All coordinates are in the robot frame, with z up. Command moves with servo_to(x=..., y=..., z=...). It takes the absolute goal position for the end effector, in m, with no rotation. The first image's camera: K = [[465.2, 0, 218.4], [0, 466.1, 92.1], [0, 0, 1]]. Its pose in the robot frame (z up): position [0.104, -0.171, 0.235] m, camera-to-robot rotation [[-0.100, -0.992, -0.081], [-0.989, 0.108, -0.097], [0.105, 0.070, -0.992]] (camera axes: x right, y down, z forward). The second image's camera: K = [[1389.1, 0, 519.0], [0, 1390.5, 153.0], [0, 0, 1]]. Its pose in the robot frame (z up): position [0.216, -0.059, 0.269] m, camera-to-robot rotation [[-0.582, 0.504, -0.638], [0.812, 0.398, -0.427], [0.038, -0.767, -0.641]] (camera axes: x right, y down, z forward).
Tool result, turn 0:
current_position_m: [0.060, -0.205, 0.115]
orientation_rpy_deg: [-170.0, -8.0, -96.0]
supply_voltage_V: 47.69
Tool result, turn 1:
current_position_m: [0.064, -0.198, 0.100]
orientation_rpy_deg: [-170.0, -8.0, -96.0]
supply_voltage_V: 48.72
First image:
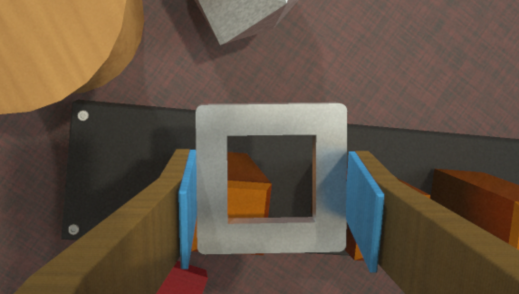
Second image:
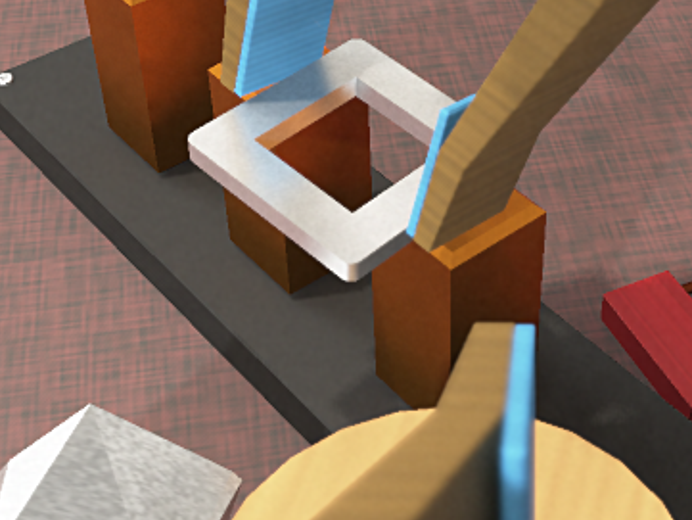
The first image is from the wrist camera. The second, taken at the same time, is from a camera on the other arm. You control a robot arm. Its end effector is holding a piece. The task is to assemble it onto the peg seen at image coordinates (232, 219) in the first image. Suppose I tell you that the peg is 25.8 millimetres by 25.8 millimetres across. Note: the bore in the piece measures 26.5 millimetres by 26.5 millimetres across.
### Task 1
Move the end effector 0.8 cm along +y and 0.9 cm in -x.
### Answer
servo_to(x=0.055, y=-0.190, z=0.100)

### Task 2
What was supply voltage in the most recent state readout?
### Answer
48.72 V
